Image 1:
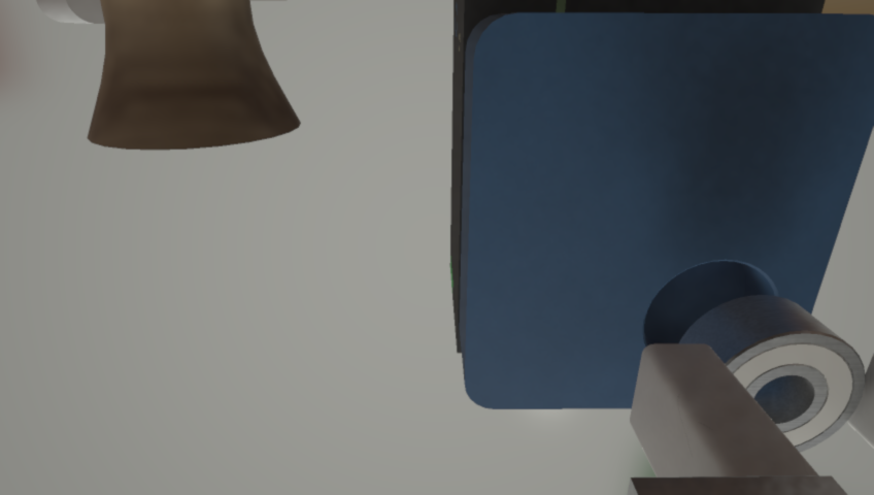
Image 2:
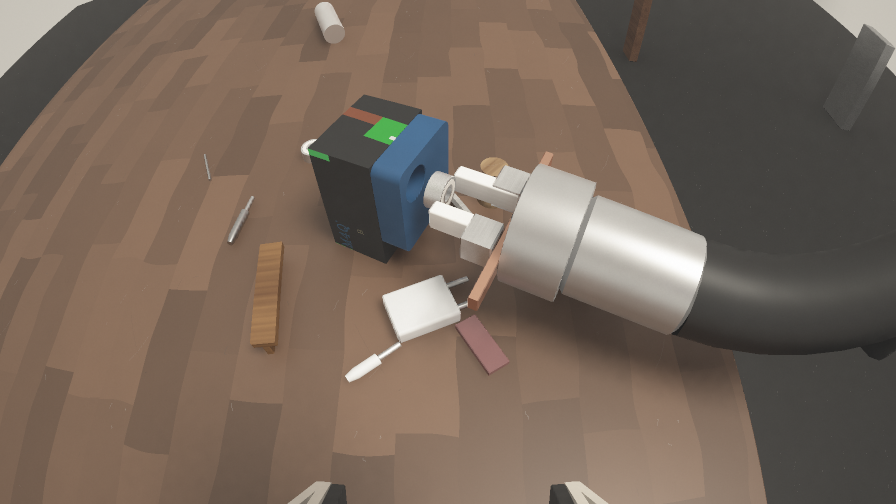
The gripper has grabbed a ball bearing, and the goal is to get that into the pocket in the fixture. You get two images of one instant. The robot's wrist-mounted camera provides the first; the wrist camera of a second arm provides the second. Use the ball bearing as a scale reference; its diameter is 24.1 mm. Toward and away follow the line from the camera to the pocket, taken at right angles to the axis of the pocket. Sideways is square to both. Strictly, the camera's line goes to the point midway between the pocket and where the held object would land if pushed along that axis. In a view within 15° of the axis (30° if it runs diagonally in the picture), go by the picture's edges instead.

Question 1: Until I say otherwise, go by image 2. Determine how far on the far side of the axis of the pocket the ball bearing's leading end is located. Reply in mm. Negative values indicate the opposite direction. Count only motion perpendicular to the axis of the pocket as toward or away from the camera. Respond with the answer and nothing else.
0.0
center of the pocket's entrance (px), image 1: (710, 320)
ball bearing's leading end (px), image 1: (744, 357)
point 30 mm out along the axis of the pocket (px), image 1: (816, 436)
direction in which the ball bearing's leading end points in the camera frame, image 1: [-0.01, -0.40, 0.92]
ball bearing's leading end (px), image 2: (432, 189)
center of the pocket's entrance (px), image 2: (416, 183)
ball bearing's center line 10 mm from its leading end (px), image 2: (446, 194)
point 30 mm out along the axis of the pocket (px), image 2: (459, 198)
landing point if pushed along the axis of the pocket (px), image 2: (416, 183)
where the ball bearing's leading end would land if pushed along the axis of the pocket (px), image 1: (710, 320)
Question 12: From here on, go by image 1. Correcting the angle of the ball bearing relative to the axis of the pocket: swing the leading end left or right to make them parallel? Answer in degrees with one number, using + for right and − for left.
0.0
